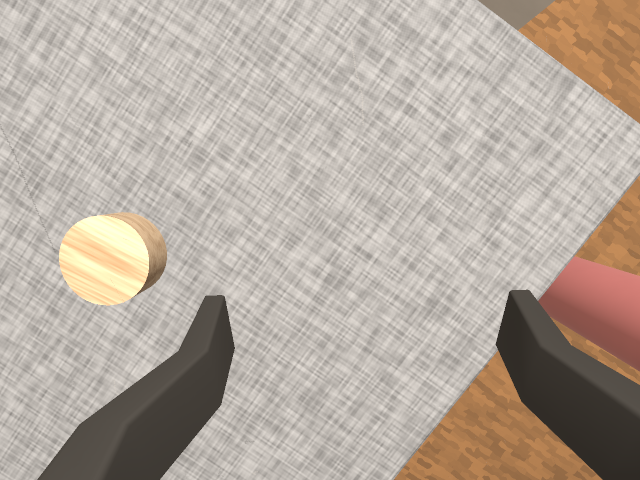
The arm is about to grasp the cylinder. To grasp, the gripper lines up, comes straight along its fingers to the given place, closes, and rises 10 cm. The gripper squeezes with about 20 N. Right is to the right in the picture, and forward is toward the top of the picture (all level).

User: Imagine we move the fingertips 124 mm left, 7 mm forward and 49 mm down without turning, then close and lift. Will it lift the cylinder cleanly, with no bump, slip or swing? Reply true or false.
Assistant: true

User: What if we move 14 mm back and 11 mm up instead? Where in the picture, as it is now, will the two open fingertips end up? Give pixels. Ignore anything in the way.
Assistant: [223, 380] and [513, 377]

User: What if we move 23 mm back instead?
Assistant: [232, 391] and [498, 388]

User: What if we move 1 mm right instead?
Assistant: [233, 322] and [505, 318]

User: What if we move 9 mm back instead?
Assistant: [230, 350] and [500, 346]

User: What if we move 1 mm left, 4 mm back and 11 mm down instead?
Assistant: [234, 323] and [484, 319]

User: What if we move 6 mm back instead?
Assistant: [230, 340] and [501, 336]

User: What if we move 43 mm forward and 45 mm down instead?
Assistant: [252, 185] and [464, 180]
